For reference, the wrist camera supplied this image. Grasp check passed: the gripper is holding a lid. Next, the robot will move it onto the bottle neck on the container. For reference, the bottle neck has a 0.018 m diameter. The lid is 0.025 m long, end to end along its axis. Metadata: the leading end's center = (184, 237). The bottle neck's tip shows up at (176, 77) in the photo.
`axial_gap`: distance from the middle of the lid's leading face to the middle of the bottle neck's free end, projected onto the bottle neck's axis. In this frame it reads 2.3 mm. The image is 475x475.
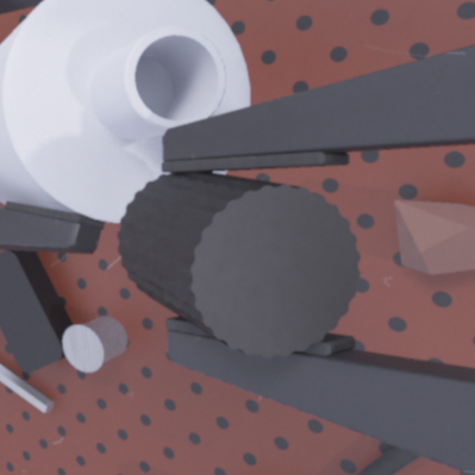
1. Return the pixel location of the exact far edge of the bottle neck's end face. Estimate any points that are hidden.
(226, 71)
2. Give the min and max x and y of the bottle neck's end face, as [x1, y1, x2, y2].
[125, 25, 226, 129]
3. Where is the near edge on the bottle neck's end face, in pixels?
(125, 83)
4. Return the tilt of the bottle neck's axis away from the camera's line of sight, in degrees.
27°
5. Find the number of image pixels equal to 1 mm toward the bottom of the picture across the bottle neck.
5.9
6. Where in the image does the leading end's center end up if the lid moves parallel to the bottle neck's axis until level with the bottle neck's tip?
(178, 236)
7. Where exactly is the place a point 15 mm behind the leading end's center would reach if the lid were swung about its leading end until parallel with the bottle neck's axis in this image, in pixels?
(234, 243)
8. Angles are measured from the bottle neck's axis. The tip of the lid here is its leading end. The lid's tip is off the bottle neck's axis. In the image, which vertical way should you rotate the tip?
Down
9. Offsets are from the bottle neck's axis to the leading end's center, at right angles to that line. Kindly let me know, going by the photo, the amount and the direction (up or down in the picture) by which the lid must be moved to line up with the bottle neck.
Up, 27 mm
